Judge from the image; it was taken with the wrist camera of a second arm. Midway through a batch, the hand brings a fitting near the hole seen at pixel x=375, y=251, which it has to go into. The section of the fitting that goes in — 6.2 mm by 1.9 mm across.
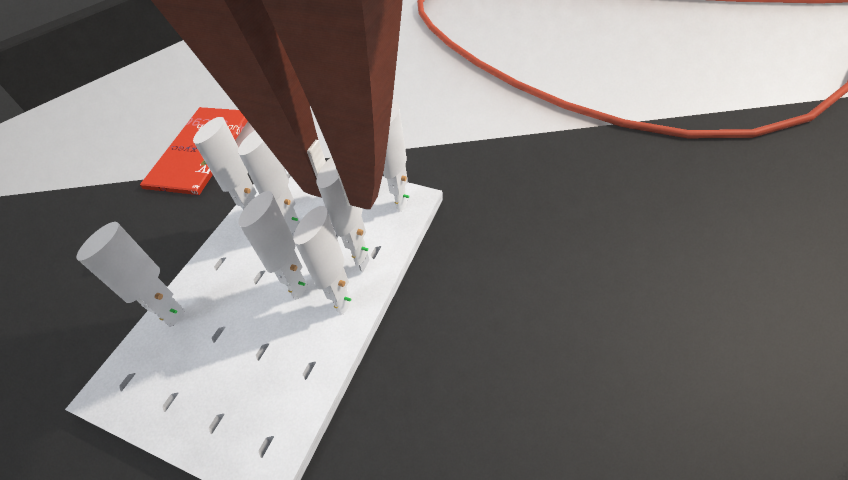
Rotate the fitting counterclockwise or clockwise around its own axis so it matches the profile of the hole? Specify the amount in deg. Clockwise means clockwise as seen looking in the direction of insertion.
Clockwise, 1°
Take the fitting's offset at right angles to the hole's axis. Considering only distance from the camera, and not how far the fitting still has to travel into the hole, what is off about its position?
It is too close to the camera
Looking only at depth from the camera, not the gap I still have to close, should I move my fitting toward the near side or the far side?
Toward the far side.
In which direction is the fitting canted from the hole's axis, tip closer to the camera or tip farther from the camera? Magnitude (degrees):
Farther, 2°
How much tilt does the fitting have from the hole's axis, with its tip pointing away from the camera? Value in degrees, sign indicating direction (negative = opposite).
2
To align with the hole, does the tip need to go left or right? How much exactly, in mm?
Right, 5.5 mm
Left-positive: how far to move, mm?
-5.5 mm
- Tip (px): (364, 265)
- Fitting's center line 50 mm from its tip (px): (334, 174)
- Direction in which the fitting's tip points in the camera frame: [0.07, 0.57, 0.82]
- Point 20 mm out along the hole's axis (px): (366, 218)
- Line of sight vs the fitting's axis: 34°
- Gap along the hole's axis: 1.0 mm
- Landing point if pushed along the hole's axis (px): (364, 267)
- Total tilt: 2°
